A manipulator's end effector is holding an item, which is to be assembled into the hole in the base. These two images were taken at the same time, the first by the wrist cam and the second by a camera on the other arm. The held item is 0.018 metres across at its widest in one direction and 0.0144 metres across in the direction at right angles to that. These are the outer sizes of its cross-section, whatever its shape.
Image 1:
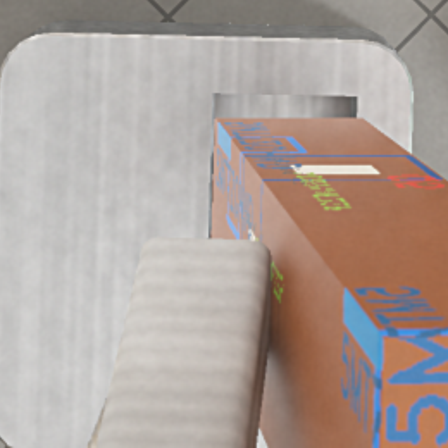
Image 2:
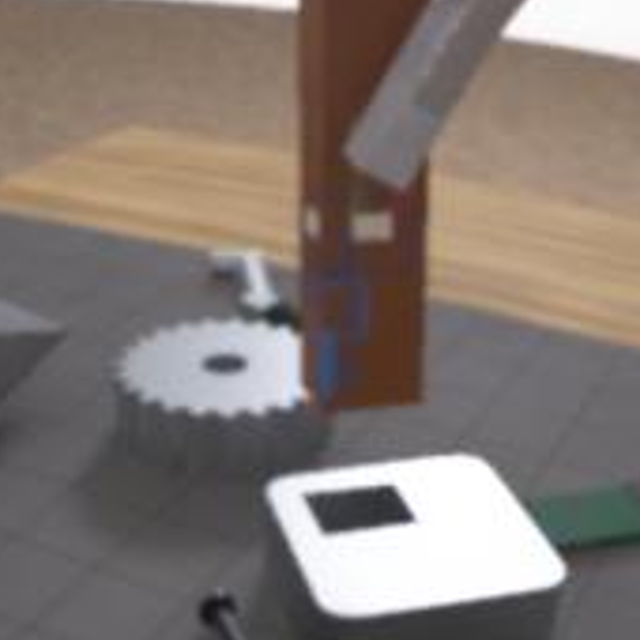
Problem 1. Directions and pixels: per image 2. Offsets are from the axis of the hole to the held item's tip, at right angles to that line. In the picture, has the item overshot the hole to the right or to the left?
It has overshot to the left.
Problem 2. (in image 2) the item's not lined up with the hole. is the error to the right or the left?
to the left
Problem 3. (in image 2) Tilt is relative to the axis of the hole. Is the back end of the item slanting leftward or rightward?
It slants leftward.
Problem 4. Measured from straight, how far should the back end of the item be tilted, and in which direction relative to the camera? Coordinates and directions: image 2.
6.4°, toward the camera
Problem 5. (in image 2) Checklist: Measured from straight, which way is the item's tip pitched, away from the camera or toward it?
The tip is pitched 6.4° toward the camera.
